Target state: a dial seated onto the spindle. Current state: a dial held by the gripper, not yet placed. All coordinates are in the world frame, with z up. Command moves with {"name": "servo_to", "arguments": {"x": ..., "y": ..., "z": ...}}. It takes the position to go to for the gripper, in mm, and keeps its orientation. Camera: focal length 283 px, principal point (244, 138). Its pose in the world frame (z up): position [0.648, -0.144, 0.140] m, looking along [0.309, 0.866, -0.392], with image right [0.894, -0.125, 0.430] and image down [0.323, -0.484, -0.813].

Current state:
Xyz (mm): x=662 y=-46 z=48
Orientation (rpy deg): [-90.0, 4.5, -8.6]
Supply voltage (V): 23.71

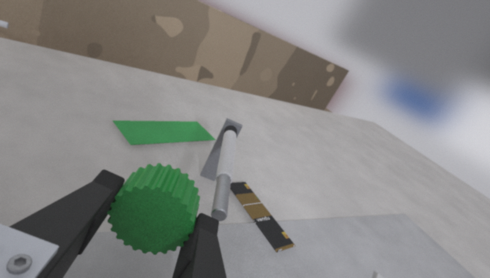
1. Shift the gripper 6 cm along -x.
{"name": "servo_to", "arguments": {"x": 602, "y": -46, "z": 48}}
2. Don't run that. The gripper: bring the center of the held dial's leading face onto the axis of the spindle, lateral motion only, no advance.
{"name": "servo_to", "arguments": {"x": 690, "y": -50, "z": 48}}
